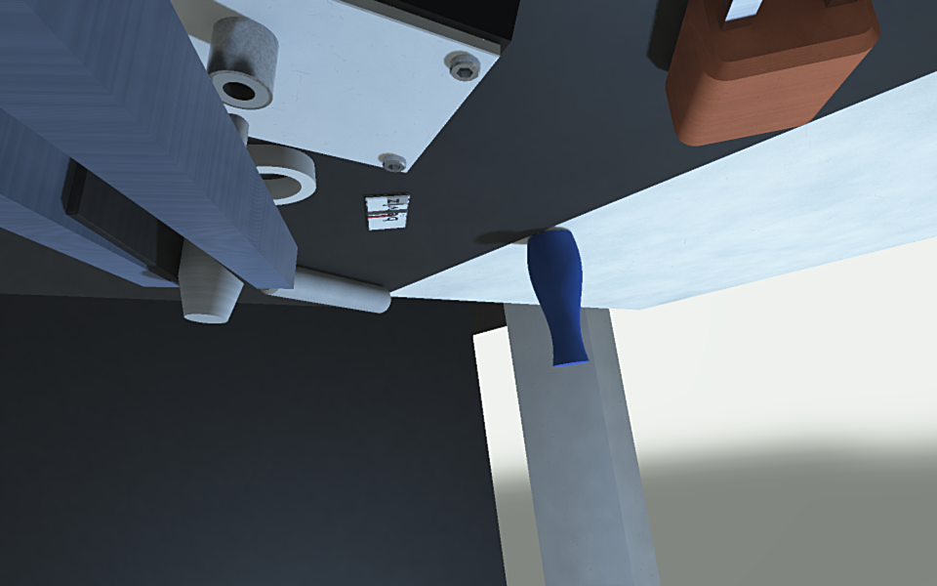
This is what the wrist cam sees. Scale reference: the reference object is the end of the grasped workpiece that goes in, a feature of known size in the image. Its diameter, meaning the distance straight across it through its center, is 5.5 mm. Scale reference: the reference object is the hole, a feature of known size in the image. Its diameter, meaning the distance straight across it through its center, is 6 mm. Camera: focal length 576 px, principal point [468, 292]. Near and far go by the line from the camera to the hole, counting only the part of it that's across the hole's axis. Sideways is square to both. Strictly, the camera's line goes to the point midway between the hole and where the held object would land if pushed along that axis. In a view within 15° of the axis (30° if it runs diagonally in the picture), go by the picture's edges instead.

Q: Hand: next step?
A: It's lined up and straight, so slide it straight in.
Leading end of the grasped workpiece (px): [234, 119]
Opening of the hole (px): [239, 91]
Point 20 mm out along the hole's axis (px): [226, 184]
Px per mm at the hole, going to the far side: 2.9
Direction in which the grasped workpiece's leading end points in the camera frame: [0.01, -0.96, 0.28]
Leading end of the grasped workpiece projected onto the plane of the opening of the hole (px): [238, 90]
